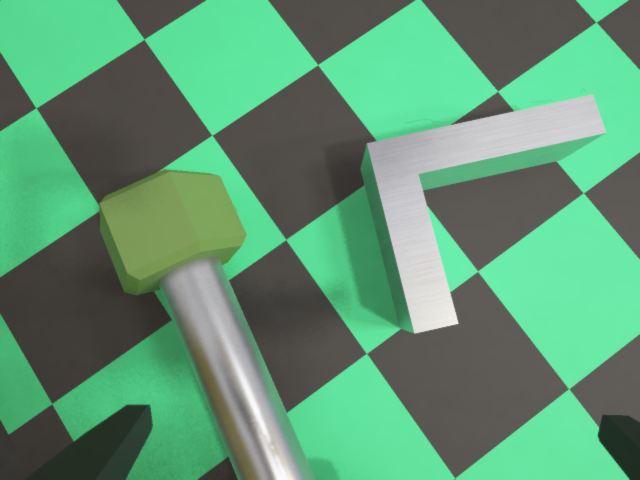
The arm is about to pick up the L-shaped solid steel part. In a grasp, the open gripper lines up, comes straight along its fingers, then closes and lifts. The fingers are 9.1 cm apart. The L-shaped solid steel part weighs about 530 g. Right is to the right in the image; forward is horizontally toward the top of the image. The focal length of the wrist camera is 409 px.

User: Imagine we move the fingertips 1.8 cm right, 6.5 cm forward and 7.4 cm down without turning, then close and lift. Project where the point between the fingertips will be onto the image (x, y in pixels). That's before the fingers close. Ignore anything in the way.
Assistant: (393, 198)

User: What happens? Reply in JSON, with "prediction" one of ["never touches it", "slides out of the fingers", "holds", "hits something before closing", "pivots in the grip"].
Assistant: {"prediction": "holds"}
